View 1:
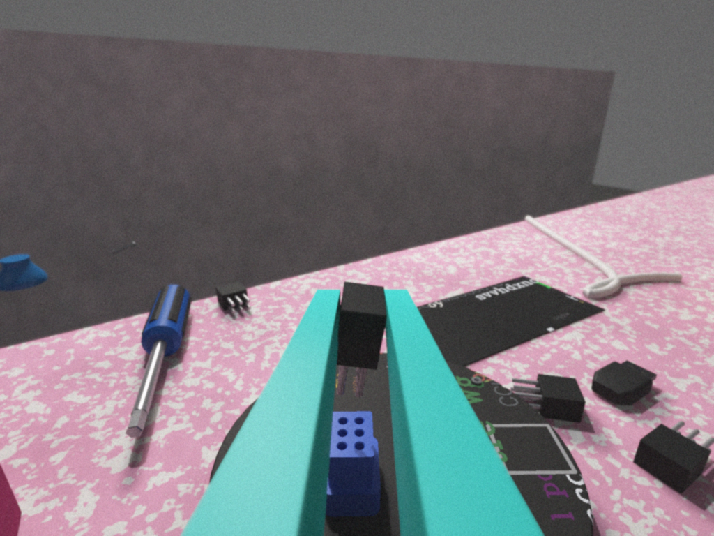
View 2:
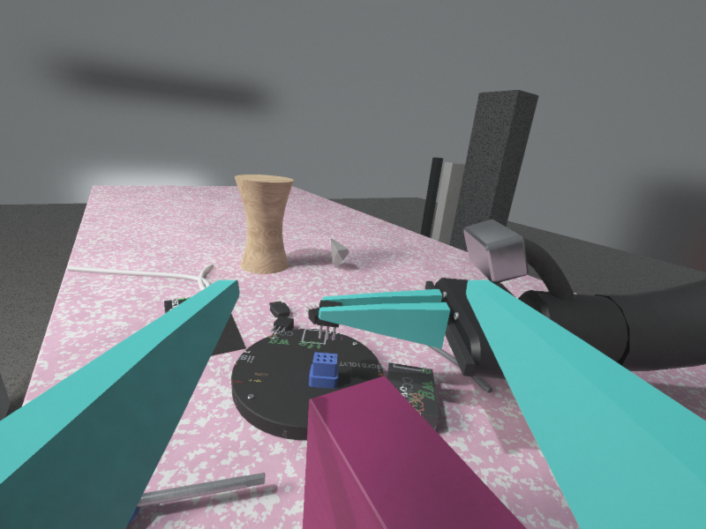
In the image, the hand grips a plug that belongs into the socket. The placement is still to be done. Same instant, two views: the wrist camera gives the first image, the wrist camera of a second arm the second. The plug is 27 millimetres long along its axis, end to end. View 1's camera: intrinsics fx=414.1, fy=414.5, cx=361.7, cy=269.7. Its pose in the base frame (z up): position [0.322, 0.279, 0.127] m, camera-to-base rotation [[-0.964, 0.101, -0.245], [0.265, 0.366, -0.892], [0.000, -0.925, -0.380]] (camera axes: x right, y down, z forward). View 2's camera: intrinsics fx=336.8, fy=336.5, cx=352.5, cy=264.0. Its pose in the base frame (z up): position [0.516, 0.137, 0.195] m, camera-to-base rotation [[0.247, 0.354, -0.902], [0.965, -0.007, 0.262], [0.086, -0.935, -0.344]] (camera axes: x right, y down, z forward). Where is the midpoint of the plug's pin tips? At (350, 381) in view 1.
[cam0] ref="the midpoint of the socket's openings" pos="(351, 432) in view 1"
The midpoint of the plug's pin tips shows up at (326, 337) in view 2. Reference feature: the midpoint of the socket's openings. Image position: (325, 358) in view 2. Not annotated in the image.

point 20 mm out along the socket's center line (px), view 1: (350, 377)
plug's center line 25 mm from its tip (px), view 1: (363, 305)
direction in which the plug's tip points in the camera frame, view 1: [-0.15, 0.90, 0.41]
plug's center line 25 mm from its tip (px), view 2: (330, 306)
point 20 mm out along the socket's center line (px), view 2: (326, 336)
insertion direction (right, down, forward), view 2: [-0.09, 0.94, 0.34]
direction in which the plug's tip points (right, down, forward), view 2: [-0.12, 0.97, 0.20]
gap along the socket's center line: 18.7 mm
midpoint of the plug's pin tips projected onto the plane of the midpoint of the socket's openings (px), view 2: (325, 358)
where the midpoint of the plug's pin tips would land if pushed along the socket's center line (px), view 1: (350, 432)
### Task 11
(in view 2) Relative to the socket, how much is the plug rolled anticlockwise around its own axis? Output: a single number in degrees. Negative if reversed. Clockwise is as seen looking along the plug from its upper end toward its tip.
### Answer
-1
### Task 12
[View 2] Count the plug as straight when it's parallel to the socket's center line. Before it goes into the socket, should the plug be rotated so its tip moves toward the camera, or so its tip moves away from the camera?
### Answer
It should be rotated so its tip moves away from the camera.
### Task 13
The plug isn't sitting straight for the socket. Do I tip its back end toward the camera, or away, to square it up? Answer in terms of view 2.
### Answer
Toward
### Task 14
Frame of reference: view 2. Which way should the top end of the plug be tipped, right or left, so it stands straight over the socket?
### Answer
It should be tipped left.
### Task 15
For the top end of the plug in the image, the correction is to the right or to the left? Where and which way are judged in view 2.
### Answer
left
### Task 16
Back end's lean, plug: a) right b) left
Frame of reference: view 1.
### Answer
a
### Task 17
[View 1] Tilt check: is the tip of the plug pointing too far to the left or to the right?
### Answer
left
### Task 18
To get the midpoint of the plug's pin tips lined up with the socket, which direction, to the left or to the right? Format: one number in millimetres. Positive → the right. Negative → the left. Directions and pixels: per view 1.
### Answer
0.1
